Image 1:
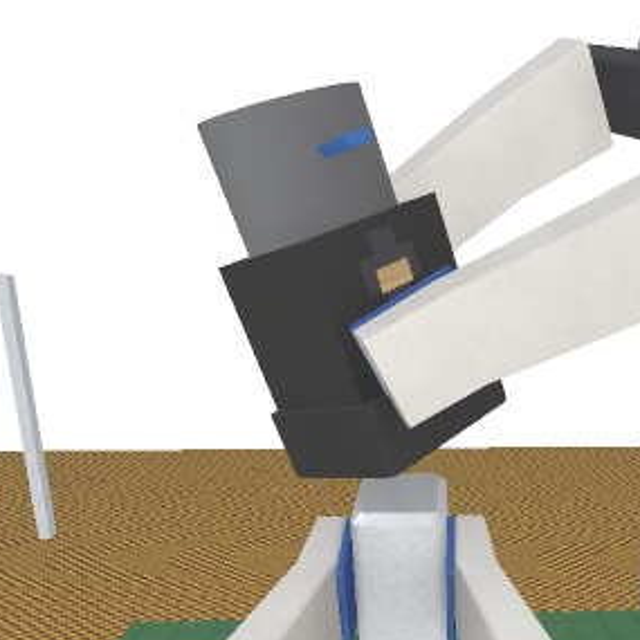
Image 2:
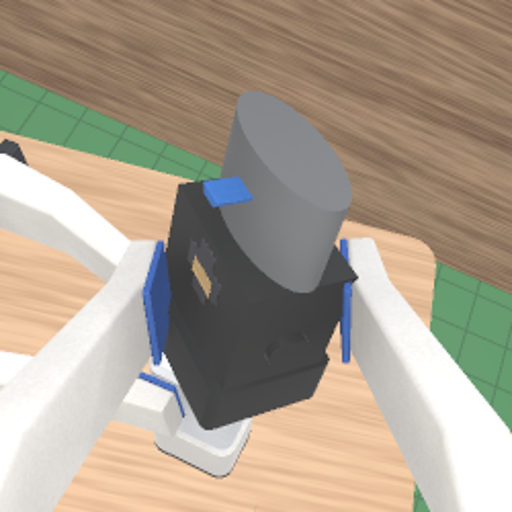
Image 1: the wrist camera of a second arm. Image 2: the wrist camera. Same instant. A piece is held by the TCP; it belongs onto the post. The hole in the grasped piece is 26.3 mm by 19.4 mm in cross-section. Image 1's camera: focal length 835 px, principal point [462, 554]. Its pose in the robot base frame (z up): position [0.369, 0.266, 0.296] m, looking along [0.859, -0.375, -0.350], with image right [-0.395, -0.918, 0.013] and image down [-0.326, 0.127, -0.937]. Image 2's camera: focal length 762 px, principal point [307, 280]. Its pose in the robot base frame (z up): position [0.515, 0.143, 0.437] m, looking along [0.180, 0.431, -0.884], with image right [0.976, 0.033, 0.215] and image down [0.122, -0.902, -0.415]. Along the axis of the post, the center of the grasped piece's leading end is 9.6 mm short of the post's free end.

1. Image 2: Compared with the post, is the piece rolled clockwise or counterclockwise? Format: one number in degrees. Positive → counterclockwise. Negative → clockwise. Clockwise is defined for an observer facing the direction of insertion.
-40
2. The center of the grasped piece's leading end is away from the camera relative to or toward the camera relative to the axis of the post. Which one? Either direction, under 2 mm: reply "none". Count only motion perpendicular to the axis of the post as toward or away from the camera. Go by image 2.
toward
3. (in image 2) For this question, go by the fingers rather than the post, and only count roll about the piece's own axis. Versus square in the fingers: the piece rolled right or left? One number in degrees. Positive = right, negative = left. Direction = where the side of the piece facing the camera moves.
+29
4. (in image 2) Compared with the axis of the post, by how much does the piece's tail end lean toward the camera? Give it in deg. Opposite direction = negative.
-15
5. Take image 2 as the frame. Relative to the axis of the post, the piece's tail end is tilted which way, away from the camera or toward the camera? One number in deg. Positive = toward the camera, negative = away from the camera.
-15
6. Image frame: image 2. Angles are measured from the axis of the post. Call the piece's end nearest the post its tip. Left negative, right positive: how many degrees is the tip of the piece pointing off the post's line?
-7°
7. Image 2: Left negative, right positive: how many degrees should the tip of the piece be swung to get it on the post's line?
7°
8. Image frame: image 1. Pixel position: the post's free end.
[400, 492]
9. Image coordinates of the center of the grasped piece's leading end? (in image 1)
[402, 438]
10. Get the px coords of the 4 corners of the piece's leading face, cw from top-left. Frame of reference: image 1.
[292, 478], [409, 406], [511, 398], [394, 478]
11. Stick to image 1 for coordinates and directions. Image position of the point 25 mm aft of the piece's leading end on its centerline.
[361, 322]
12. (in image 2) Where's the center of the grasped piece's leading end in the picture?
[228, 353]
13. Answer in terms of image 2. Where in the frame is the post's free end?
[206, 356]
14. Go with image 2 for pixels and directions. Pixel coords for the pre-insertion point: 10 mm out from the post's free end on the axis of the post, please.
[207, 340]
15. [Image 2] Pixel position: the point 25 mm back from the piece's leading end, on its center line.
[249, 286]
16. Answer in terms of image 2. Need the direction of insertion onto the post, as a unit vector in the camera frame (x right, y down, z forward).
[-0.13, 0.47, 0.87]
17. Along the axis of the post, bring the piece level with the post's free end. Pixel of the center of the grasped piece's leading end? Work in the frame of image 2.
[227, 367]
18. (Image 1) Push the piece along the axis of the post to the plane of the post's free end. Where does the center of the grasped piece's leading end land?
[404, 480]
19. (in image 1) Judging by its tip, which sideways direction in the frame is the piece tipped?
Right
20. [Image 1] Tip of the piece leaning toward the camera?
Yes
